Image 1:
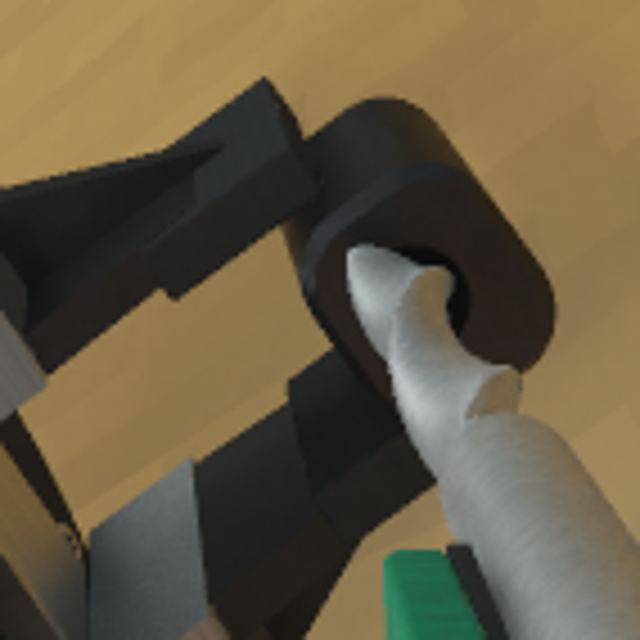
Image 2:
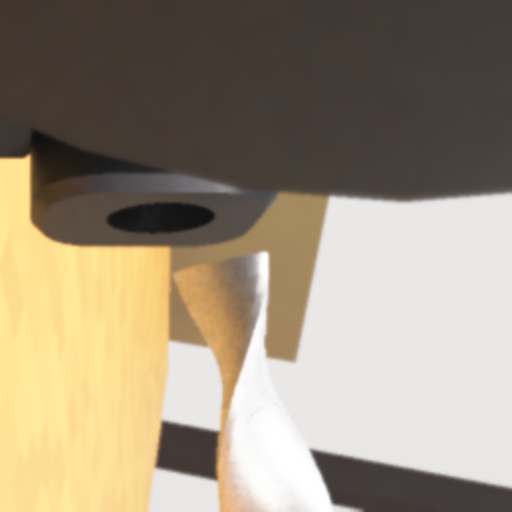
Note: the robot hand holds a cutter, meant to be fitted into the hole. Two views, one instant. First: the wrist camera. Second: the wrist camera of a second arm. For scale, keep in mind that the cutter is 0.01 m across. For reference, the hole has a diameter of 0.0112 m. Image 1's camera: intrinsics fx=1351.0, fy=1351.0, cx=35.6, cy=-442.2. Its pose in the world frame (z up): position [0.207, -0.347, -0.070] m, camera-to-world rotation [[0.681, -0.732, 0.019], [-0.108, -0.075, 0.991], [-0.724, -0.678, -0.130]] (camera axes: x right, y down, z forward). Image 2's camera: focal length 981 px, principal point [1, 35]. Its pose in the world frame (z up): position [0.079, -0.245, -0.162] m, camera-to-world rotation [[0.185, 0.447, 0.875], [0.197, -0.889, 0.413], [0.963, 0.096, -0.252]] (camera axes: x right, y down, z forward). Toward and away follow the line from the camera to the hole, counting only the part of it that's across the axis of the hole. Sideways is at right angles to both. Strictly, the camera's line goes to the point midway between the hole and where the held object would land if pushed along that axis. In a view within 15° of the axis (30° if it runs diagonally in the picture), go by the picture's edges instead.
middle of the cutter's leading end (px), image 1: [393, 277]
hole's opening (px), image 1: [416, 299]
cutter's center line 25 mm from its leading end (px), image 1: [445, 370]
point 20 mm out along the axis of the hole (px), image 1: [470, 406]
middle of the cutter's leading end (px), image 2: [218, 264]
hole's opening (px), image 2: [160, 218]
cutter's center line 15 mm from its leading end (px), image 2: [255, 422]
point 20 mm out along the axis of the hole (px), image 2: [175, 426]
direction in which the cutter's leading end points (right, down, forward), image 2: [-0.14, -0.90, 0.41]
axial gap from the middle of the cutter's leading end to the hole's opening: 4.8 mm
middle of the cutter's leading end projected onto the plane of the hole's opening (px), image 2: [214, 218]
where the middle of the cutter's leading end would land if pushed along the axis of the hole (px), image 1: [383, 256]

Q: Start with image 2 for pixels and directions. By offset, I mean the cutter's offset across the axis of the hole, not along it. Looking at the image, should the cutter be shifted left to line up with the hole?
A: Yes

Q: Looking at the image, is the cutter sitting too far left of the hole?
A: No

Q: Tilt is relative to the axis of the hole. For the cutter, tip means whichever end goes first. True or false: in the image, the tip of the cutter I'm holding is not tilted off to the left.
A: False

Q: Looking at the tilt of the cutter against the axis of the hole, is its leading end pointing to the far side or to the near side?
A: near side

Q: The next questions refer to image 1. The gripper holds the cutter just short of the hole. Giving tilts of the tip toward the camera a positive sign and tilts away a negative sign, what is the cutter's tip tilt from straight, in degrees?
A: -9°

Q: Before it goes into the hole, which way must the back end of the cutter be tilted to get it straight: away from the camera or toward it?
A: The back end must be tilted 9° away from the camera.
